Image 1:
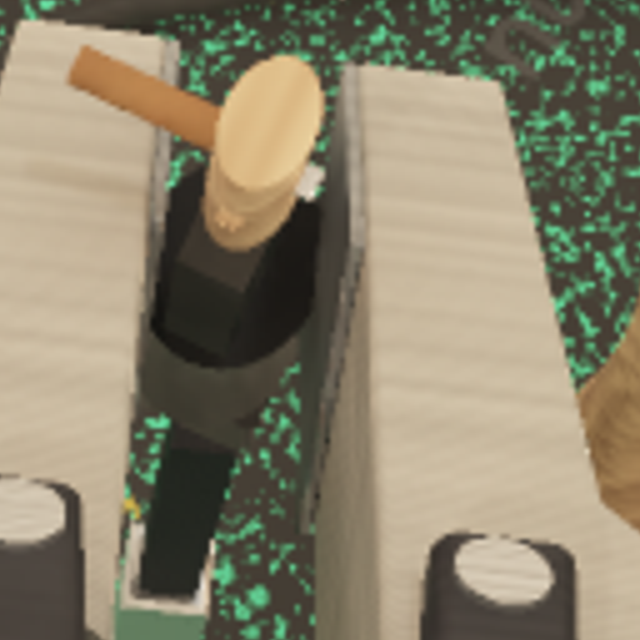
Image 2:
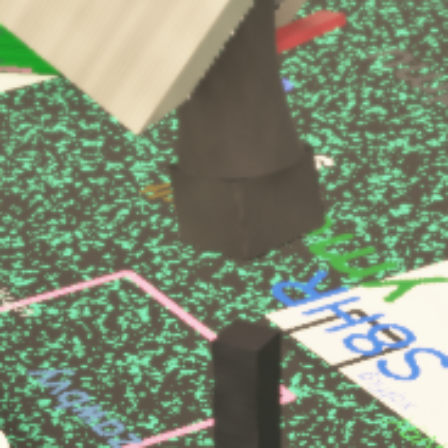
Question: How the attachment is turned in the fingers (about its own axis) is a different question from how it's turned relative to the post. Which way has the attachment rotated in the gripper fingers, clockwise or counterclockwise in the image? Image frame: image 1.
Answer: Clockwise
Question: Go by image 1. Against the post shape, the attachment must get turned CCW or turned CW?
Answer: CCW
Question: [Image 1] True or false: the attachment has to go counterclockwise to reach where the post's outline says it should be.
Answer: True.
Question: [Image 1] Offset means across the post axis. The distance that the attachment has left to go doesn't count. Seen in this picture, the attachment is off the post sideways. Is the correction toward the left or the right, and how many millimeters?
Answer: Toward the right, 1.1 mm
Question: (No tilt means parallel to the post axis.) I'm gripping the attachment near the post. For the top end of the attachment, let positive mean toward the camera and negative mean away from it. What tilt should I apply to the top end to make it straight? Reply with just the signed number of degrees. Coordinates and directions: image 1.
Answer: -10
